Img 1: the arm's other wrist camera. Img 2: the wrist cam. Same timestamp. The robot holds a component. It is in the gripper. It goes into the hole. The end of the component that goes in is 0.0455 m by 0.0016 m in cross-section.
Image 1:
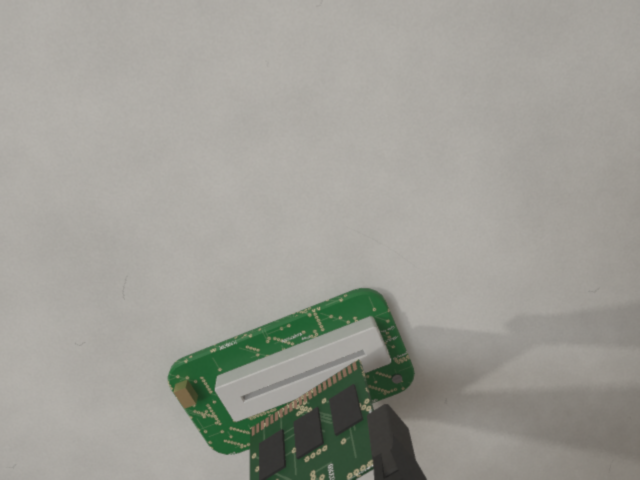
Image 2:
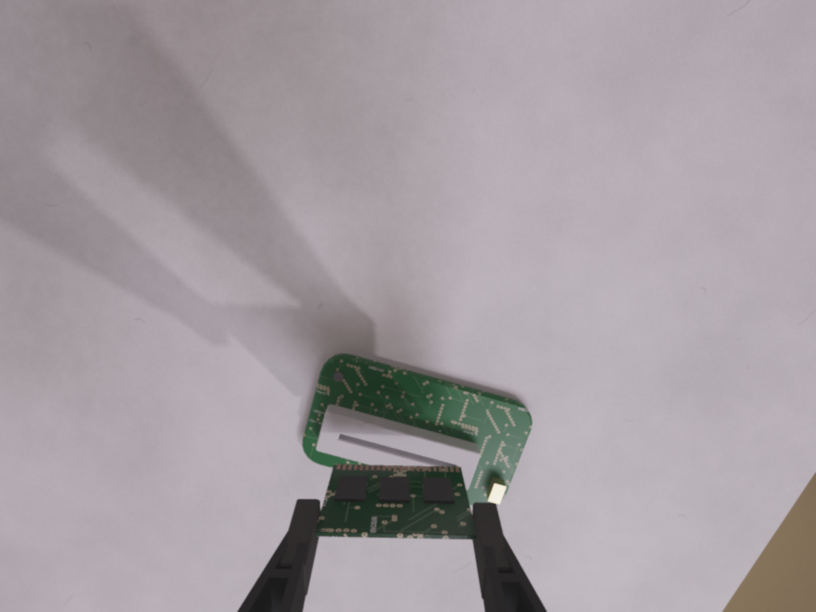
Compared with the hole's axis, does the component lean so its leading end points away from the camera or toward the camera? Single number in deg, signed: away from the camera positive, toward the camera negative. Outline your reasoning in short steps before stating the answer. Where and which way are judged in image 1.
Leading end at (304, 395)
30 mm back along its center line: (312, 472)
If it were straight, that would be at (309, 466)
The difference has a component of 6.1 px away from the camera
At about 2.64 px/mm, that's 6.1 / 2.64 = 2.3 mm
Its rear end leans asin(2.3 / 30) = 4° that way, so its leading end points toward the camera
So: -4
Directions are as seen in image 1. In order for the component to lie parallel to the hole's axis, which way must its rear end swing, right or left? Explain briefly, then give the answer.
Leading end at (304, 395)
30 mm back along its center line: (312, 472)
If it were straight, that would be at (309, 466)
The difference has a component of 3.0 px right
At about 3.56 px/mm, that's 3.0 / 3.56 = 0.8 mm
Its rear end leans asin(0.8 / 30) = 2° that way, so its leading end points left
So: left
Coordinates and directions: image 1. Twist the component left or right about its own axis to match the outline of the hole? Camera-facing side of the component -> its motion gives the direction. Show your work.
Across its leading end, its midline runs from (252, 428) to (359, 360)
Matched to the hole, that would run from (243, 418) to (366, 371)
So it's rolled about 15° left
So: right
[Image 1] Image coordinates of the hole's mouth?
(303, 376)
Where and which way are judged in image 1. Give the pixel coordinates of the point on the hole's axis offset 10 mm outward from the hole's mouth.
(304, 395)
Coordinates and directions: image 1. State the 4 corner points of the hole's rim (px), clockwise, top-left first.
(241, 397), (363, 350), (365, 355), (244, 401)
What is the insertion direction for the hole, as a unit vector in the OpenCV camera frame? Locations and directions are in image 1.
[-0.07, -0.40, 0.91]
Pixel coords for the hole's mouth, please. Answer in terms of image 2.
(397, 452)
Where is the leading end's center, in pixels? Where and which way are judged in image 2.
(397, 467)
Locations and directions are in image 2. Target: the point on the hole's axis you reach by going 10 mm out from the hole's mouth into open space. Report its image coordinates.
(397, 467)
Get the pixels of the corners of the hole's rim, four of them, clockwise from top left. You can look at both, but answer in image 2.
(339, 434), (457, 465), (455, 470), (338, 439)
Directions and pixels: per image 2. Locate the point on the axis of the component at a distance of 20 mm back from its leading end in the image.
(396, 498)
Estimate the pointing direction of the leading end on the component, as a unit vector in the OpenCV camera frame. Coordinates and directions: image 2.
[0.00, -0.17, 0.99]
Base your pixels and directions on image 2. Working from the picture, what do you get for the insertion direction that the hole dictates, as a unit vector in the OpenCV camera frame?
[0.02, -0.24, 0.97]
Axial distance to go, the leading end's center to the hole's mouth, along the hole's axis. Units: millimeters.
9.9 mm
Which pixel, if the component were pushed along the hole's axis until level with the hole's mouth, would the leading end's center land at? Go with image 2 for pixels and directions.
(398, 452)
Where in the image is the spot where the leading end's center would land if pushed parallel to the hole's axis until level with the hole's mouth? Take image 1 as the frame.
(302, 376)
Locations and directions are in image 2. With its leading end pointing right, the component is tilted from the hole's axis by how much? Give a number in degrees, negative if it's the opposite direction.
-1
